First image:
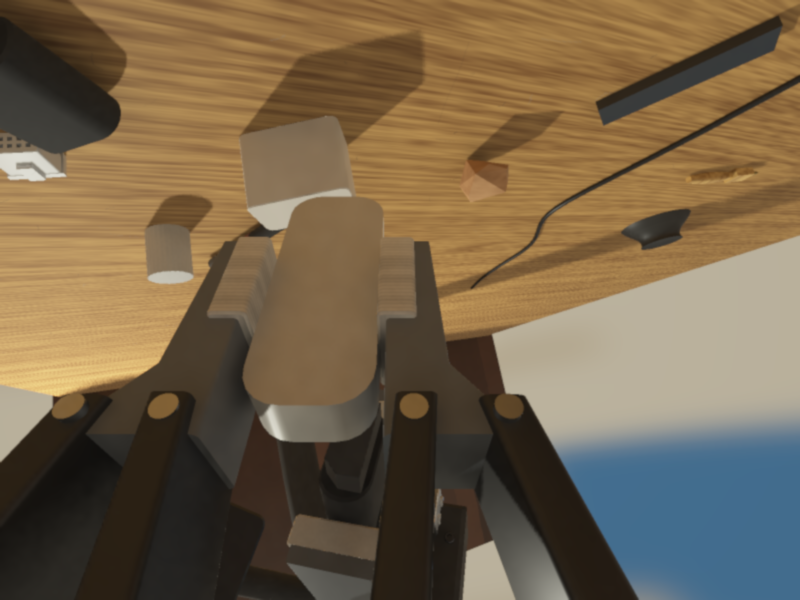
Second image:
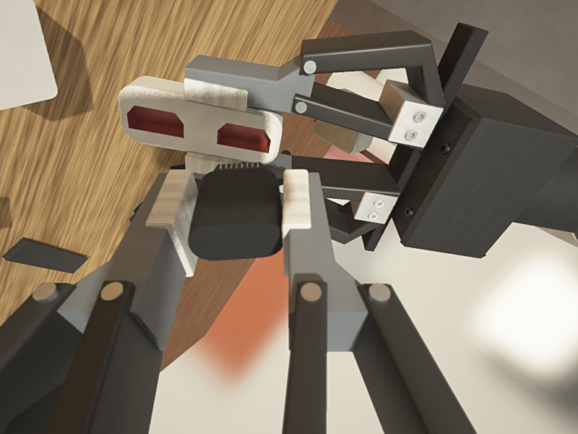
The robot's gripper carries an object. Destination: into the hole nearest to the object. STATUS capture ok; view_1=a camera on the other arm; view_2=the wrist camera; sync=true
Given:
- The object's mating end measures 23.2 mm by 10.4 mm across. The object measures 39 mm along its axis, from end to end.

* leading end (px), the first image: [352, 433]
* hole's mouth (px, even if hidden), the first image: [325, 380]
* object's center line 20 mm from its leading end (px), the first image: [356, 471]
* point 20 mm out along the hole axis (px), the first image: [334, 422]
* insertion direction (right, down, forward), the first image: [0.00, -0.70, -0.71]
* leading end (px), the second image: [240, 174]
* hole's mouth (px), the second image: [244, 137]
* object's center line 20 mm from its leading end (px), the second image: [239, 204]
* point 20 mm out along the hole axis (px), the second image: [238, 159]
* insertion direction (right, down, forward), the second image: [0.01, -0.63, 0.78]
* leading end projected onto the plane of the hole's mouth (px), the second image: [247, 148]
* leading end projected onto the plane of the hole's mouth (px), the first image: [344, 387]

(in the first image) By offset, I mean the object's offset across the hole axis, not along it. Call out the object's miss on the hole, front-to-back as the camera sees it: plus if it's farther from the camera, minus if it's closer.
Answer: -3.1 mm

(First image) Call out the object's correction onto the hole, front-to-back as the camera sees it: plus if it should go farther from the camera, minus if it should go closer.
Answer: +3.1 mm

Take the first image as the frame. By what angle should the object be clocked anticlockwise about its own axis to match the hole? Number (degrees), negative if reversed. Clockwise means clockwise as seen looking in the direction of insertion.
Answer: -11.4

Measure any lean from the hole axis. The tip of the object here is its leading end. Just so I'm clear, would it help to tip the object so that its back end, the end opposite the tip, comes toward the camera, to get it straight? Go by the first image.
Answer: No

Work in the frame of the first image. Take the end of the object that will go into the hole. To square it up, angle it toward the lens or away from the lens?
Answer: Toward the lens
